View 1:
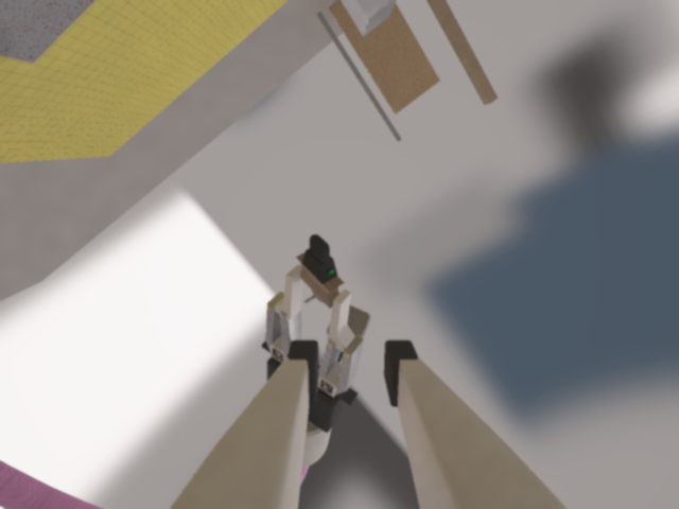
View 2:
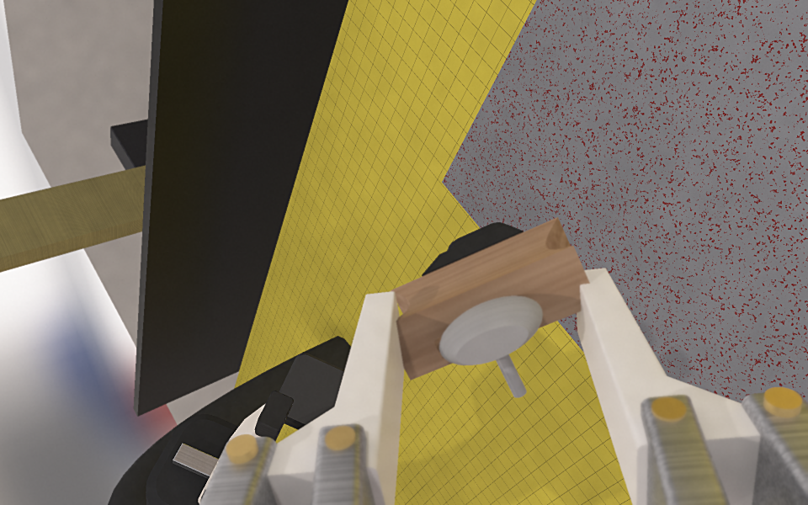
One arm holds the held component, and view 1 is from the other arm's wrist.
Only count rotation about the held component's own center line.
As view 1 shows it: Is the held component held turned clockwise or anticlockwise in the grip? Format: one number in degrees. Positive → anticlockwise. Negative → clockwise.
-18.1
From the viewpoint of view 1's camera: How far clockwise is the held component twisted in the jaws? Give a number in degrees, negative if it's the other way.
18.1
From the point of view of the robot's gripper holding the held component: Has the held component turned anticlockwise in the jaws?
yes
